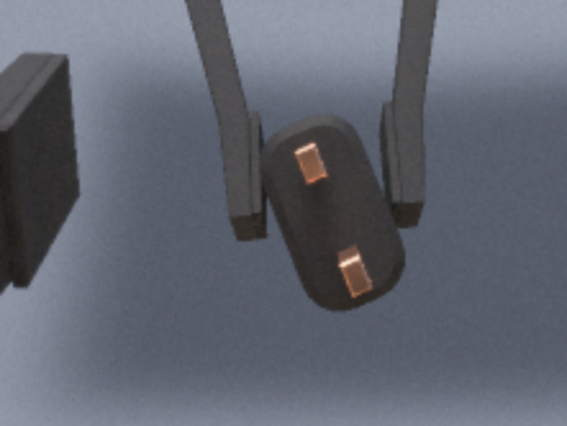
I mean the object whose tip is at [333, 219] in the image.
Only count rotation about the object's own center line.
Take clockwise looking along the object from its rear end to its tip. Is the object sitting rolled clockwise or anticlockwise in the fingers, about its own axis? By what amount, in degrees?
Clockwise, 19°
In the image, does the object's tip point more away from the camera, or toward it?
Toward
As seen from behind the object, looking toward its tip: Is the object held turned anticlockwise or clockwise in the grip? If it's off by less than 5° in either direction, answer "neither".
Clockwise
